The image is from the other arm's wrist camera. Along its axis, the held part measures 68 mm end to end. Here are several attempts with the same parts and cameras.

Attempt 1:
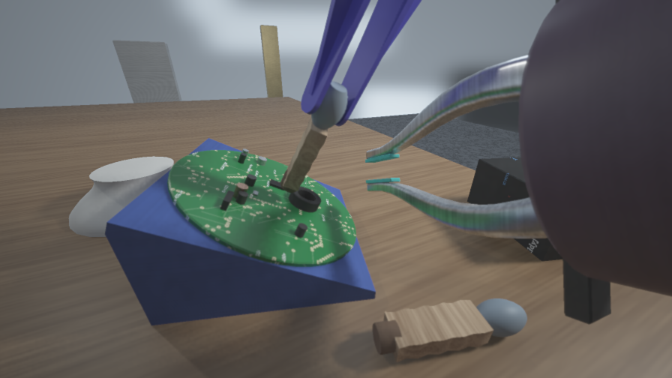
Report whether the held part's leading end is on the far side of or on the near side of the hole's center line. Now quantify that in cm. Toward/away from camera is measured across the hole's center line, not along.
Near side, 0.88 cm
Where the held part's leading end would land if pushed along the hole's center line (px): (286, 191)
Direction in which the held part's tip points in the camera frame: [-0.44, 0.63, 0.64]

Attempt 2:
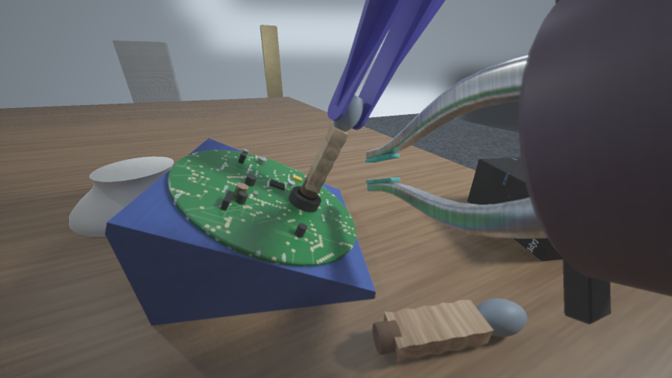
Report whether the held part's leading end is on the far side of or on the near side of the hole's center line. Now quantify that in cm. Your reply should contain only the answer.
Far side, 0.20 cm
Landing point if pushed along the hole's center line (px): (307, 193)
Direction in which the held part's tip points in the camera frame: [-0.45, 0.83, 0.34]

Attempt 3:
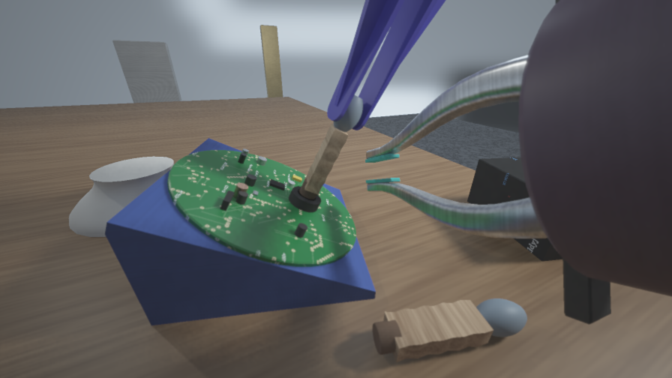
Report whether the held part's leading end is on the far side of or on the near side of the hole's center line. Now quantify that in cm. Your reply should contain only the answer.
0.00 cm
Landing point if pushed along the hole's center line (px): (307, 194)
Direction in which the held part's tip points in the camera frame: [-0.45, 0.83, 0.34]

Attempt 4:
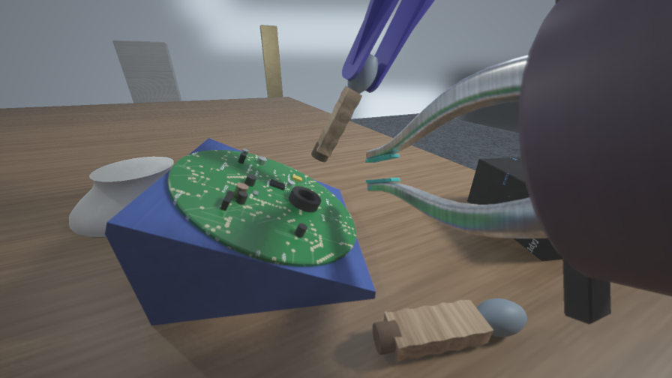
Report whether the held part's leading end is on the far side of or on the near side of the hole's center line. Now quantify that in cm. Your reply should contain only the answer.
Far side, 1.07 cm
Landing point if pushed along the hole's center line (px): (304, 186)
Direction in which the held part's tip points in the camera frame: [-0.47, 0.81, 0.36]
